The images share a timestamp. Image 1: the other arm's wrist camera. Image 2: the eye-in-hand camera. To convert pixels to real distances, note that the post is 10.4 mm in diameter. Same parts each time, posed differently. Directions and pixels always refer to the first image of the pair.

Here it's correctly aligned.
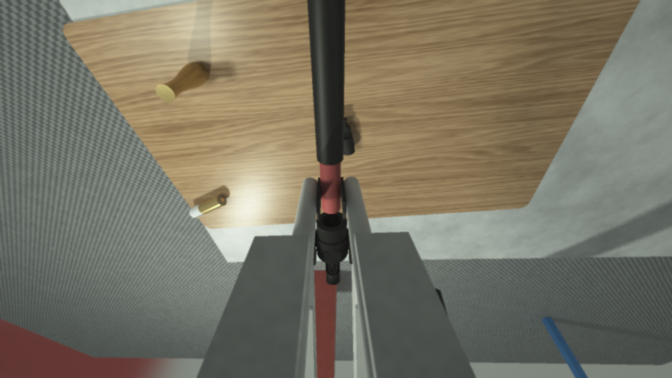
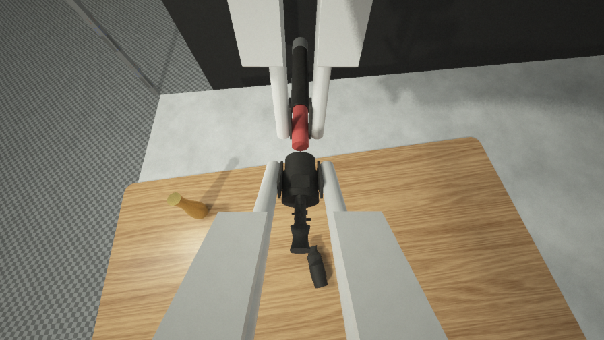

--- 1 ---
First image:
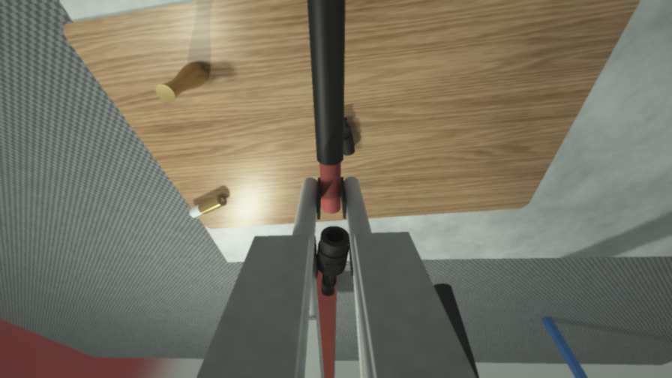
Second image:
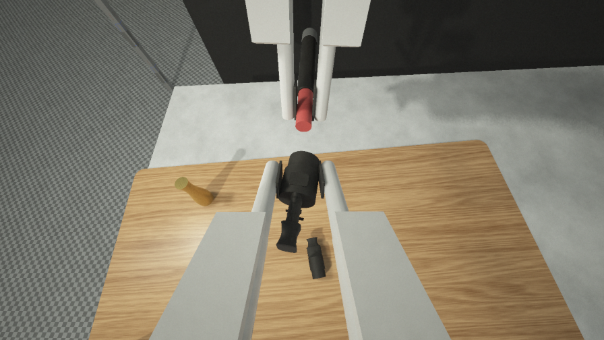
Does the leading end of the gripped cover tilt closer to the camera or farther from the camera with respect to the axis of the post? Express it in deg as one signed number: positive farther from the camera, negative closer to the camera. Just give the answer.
2
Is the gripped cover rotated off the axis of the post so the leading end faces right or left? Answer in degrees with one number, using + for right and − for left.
7
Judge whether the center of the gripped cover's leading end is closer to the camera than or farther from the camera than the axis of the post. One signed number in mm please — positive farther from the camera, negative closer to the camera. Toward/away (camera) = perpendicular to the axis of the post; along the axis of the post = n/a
1.8
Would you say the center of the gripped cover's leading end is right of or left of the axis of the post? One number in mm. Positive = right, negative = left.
1.9

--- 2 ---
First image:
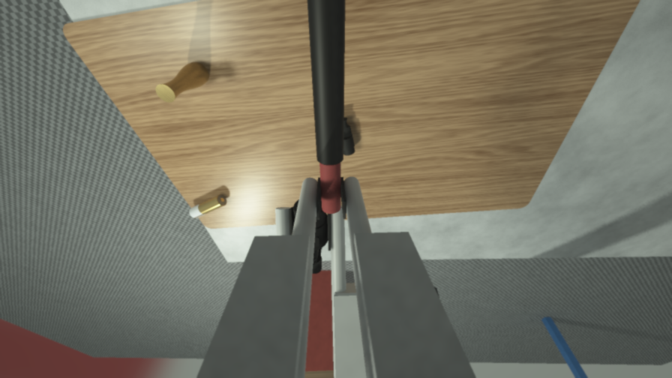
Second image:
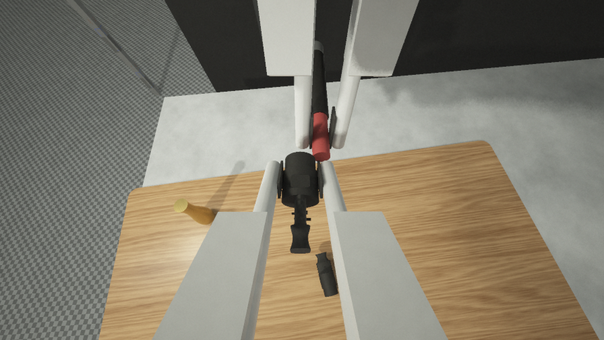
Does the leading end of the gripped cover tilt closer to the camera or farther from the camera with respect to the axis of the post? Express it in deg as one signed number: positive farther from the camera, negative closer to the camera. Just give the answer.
0
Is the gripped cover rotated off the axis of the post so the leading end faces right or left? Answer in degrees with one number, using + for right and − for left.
0
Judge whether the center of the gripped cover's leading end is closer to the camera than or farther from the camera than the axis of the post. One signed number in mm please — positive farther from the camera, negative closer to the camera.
3.3
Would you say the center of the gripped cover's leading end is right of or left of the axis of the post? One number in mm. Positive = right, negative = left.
-12.1

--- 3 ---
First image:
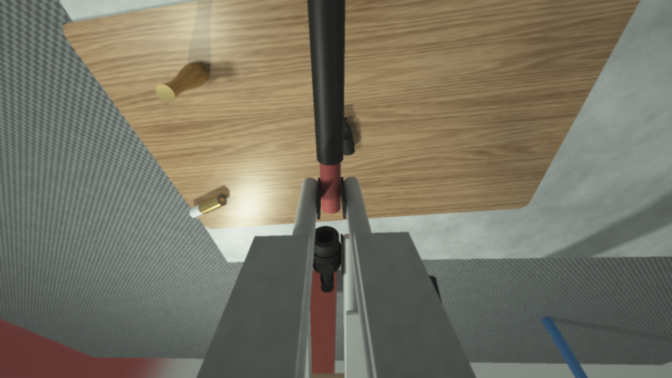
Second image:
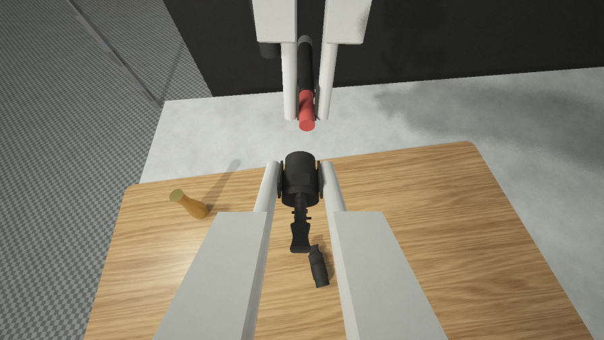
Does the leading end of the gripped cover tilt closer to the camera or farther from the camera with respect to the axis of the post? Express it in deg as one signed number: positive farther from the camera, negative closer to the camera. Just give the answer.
-2
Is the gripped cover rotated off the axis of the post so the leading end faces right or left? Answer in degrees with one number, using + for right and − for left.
0
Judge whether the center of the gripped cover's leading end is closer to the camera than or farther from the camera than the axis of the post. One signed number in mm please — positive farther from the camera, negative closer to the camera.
2.9
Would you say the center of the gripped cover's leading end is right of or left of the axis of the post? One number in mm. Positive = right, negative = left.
-4.3
